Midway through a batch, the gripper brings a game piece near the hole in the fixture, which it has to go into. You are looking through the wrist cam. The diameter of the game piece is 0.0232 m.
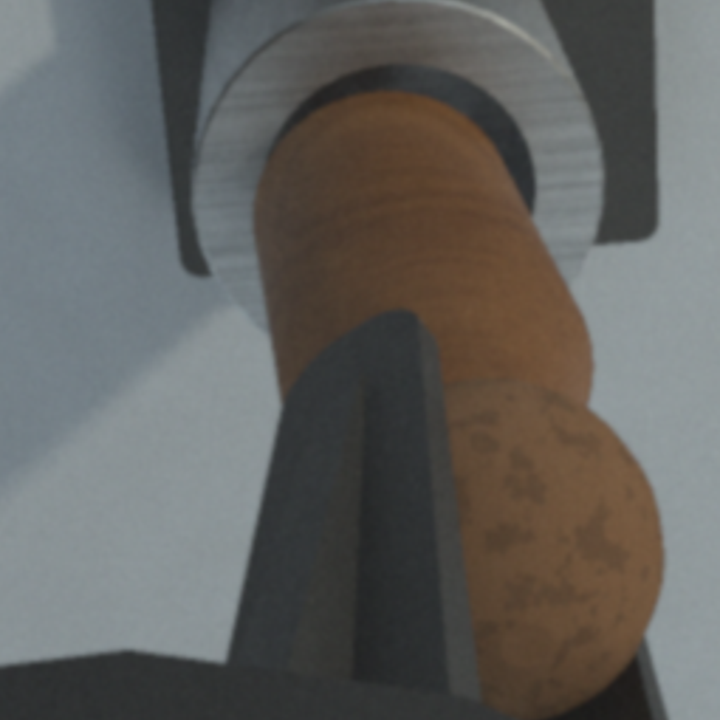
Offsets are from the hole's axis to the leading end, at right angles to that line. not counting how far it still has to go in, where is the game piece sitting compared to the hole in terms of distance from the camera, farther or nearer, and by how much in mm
farther, 1 mm

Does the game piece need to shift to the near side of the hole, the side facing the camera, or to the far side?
near

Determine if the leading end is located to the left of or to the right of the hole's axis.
left

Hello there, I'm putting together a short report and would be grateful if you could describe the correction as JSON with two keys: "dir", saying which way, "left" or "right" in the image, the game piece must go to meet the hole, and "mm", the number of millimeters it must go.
{"dir": "right", "mm": 2}

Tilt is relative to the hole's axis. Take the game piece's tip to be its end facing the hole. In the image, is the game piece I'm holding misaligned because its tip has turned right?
No

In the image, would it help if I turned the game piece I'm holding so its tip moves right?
Yes

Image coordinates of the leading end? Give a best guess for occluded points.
[382, 214]

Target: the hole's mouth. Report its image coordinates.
[398, 194]

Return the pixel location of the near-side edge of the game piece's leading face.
[365, 97]

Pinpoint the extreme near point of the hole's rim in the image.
[380, 64]

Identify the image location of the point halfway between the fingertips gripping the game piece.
[456, 458]

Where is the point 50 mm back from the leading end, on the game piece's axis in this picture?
[478, 503]

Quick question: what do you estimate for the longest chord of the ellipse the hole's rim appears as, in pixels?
276 px

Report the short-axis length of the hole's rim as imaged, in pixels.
253 px

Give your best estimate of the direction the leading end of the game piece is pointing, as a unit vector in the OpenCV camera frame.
[-0.11, -0.32, 0.94]

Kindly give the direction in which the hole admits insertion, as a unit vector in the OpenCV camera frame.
[-0.04, -0.34, 0.94]

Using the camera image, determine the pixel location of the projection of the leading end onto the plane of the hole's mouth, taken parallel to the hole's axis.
[381, 208]

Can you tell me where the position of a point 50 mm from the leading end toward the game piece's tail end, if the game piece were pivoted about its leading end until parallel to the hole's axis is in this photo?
[422, 517]
